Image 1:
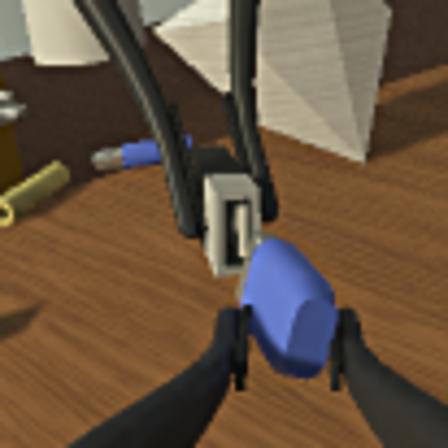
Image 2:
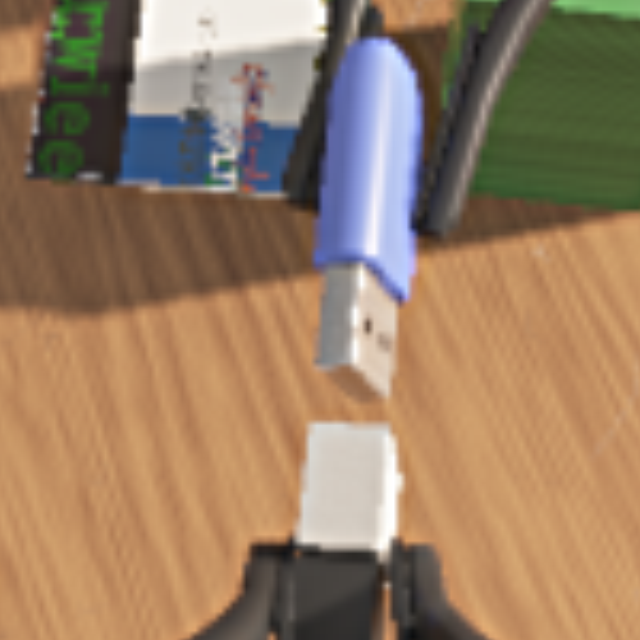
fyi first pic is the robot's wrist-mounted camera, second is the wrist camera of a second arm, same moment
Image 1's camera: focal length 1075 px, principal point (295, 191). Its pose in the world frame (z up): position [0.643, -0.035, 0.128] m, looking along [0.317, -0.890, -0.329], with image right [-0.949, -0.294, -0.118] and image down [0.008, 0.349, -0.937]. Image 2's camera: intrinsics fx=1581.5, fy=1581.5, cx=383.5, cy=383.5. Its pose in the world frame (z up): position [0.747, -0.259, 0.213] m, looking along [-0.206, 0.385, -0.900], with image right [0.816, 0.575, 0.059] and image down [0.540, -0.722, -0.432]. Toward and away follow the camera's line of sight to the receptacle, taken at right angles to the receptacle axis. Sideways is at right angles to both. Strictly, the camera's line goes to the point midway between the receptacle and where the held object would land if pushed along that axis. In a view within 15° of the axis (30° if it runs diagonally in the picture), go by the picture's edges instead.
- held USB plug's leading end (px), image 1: (255, 265)
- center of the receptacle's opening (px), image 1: (237, 233)
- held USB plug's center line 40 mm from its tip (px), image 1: (310, 339)
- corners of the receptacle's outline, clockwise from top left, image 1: (222, 200), (251, 198), (252, 265), (224, 267)
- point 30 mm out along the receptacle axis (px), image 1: (271, 289)
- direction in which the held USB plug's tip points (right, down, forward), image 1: [-0.22, -0.19, 0.96]
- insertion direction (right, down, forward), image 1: [-0.22, -0.25, 0.94]
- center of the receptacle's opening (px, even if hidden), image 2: (356, 451)
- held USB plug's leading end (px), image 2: (353, 384)
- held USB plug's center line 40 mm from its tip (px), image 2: (381, 67)
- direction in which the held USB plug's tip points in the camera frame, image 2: [-0.08, 0.94, -0.33]
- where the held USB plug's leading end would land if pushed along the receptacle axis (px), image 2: (345, 461)
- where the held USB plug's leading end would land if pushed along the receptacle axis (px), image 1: (246, 249)

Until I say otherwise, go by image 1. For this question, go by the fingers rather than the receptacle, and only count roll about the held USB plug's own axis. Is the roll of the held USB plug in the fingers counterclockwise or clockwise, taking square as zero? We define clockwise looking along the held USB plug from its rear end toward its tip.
clockwise

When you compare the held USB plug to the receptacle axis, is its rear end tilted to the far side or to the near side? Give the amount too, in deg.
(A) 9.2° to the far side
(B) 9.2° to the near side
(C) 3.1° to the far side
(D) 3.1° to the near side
D

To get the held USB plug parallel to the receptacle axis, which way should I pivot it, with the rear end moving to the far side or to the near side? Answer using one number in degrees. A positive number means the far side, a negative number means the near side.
3.1

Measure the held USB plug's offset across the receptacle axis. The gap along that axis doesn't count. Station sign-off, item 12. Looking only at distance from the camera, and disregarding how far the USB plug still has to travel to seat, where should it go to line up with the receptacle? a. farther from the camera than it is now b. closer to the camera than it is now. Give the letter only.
b

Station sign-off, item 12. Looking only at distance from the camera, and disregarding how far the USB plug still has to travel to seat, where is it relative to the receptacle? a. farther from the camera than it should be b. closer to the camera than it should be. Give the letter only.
a

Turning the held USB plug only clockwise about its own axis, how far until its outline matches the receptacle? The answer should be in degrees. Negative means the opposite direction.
-15.7

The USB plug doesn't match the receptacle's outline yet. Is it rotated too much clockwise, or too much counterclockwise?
It's rotated too much clockwise.

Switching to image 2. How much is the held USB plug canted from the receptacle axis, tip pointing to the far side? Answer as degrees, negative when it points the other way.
3.5

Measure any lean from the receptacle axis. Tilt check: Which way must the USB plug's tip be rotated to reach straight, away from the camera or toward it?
The tip must be rotated 3.5° toward the camera.
